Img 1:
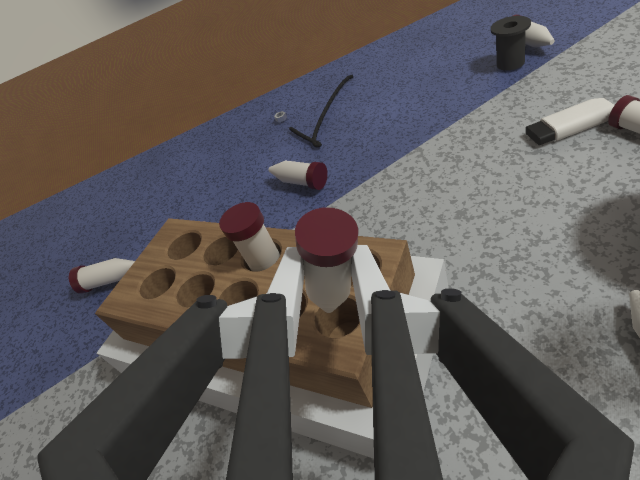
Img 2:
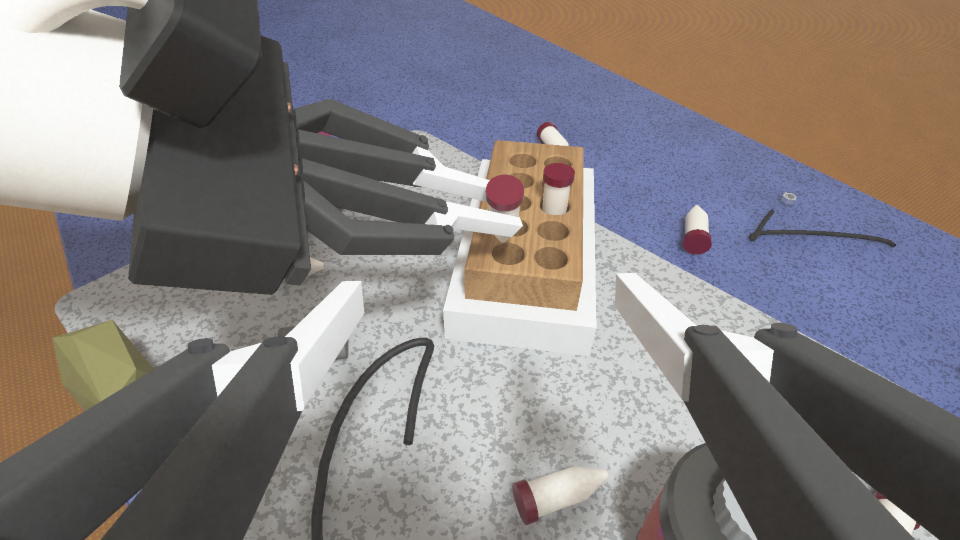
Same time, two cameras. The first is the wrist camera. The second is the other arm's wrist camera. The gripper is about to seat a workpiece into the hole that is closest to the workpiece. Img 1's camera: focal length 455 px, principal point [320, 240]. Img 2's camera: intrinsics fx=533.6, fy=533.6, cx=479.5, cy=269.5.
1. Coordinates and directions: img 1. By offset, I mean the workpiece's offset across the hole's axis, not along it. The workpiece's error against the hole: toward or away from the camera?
Toward
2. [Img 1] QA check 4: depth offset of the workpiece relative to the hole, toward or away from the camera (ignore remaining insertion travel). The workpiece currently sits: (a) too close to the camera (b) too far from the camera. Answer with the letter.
a
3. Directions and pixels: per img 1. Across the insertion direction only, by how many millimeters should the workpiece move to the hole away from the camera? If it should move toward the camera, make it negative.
+3 mm
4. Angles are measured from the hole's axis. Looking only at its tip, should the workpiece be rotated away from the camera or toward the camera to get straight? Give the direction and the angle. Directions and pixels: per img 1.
Toward the camera, 10°
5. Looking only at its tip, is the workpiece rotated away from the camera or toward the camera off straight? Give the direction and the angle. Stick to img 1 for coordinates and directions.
Away from the camera, 10°
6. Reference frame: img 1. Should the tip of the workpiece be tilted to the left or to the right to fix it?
The tip should be tilted to the right.
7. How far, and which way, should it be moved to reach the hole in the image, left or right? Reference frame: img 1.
2 mm right
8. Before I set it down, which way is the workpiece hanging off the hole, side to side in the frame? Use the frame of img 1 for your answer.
Left
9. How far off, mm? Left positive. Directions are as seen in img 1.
2 mm
